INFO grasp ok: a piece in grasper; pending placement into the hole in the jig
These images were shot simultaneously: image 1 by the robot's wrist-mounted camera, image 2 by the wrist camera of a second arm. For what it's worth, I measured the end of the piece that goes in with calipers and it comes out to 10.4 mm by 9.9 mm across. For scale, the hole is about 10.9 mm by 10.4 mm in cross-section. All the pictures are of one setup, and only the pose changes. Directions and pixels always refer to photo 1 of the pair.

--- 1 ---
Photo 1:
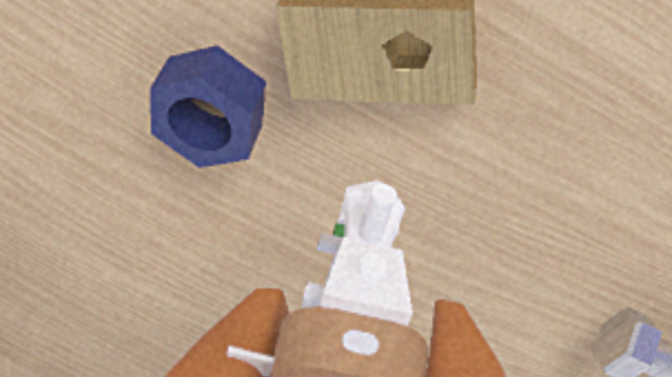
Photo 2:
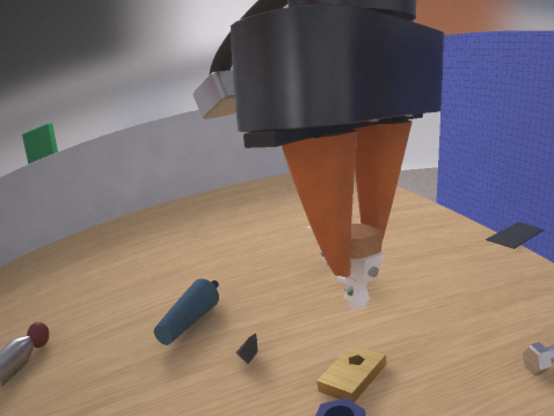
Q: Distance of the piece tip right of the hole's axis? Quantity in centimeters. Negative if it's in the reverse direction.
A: 0.0
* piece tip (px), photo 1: (372, 198)
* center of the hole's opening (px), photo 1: (407, 52)
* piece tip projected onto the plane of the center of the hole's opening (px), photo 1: (402, 67)
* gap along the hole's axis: 4.2 cm

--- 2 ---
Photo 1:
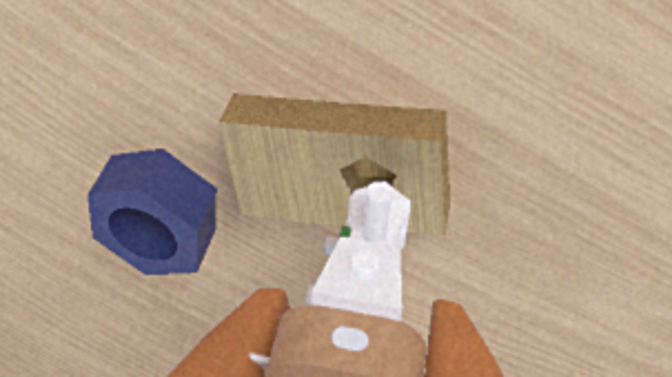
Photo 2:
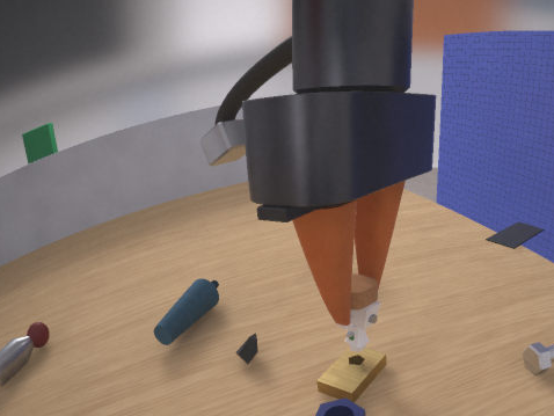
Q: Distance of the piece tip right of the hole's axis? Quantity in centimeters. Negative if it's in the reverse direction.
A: 0.4
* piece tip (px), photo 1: (381, 201)
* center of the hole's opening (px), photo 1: (368, 179)
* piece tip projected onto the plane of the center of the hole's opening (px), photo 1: (388, 177)
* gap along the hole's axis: 0.7 cm

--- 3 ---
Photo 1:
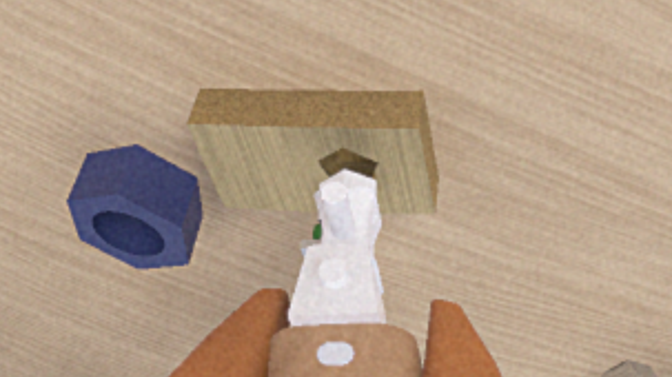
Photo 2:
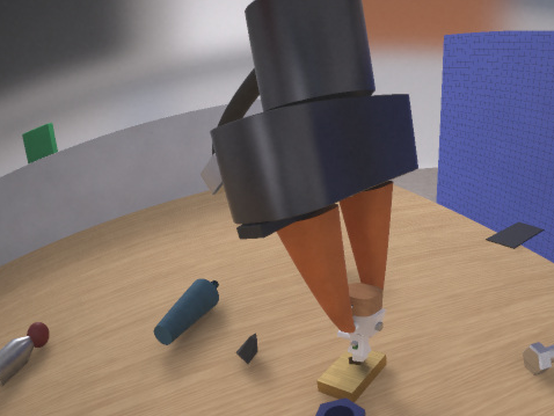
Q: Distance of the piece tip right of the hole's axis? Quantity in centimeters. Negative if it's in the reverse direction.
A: 0.1
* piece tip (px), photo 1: (349, 186)
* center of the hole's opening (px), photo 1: (348, 168)
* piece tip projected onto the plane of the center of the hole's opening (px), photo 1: (350, 176)
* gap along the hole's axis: 0.2 cm
